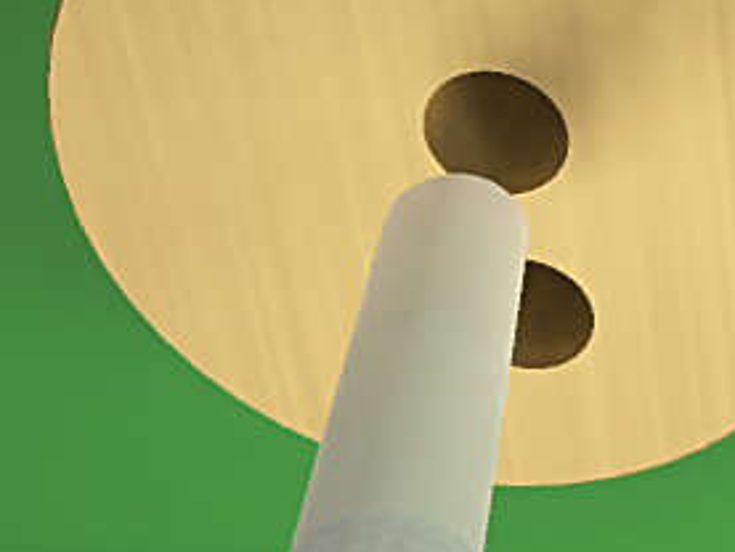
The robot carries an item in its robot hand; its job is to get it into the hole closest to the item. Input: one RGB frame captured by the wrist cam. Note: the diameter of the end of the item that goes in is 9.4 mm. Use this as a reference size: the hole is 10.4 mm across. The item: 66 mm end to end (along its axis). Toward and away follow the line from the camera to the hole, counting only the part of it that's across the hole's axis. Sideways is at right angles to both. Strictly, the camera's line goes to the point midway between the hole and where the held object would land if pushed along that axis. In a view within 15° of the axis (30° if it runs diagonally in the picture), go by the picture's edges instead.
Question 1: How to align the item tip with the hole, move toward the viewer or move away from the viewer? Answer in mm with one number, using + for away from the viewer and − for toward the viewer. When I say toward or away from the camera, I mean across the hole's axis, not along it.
-2.5

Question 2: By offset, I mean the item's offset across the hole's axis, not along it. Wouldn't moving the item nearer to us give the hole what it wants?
Yes
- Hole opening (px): [496, 133]
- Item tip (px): [458, 226]
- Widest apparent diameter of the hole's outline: 150 px
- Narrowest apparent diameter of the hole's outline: 119 px
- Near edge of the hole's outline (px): [526, 81]
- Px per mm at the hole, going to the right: 14.3
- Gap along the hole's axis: 7.7 mm
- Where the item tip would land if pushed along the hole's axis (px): [493, 165]
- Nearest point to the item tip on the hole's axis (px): [460, 193]
